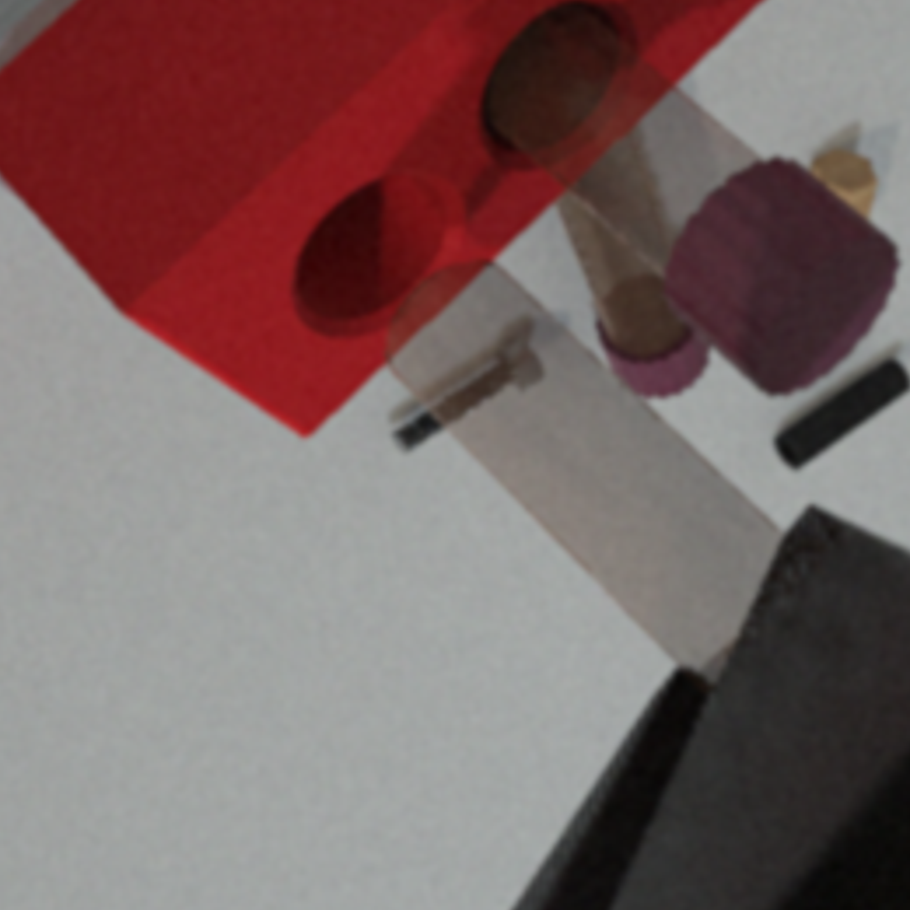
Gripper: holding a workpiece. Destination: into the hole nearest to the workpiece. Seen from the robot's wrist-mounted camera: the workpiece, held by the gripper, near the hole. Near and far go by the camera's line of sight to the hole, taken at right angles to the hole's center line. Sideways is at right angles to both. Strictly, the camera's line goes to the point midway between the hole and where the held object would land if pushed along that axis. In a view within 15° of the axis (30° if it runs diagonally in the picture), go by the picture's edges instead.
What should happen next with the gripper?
It's lined up and straight, so guide it straight in.
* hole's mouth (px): (381,256)
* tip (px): (445,318)
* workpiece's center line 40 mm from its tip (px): (684,552)
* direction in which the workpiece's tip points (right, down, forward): [-0.69, -0.63, 0.37]
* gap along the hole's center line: 12.0 mm
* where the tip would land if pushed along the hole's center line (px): (381,254)
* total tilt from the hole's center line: 0°
